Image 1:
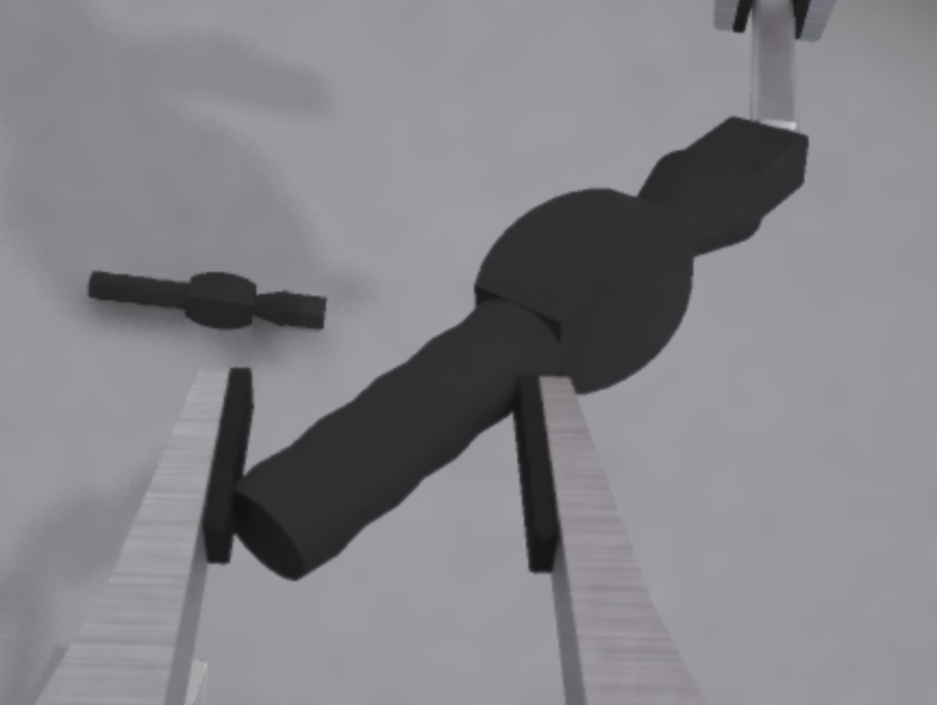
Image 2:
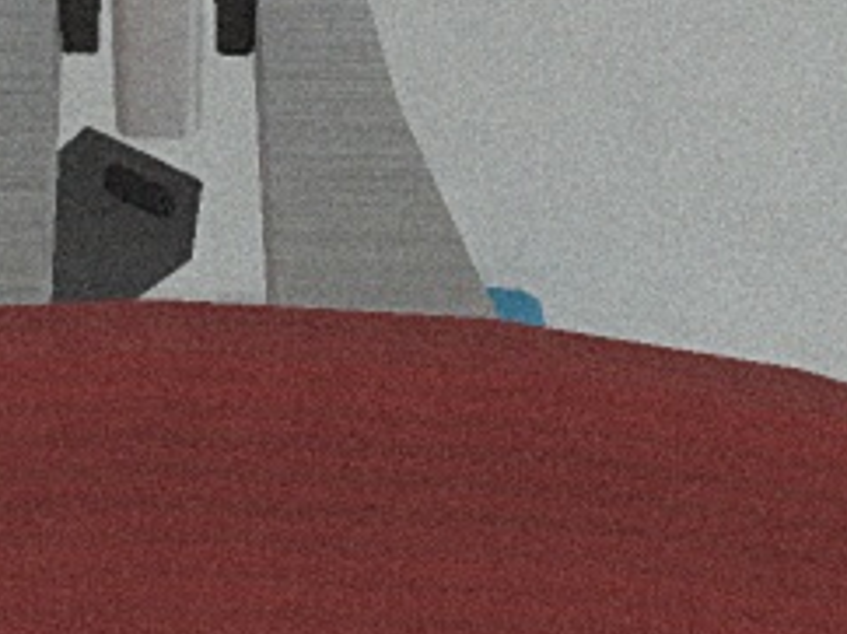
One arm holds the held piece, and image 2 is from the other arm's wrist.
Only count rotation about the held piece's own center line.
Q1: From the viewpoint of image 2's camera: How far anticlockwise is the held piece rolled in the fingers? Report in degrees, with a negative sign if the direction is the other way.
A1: -9.2
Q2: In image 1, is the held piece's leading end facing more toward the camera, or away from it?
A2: Away
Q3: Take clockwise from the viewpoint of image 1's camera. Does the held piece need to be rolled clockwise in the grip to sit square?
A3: Yes
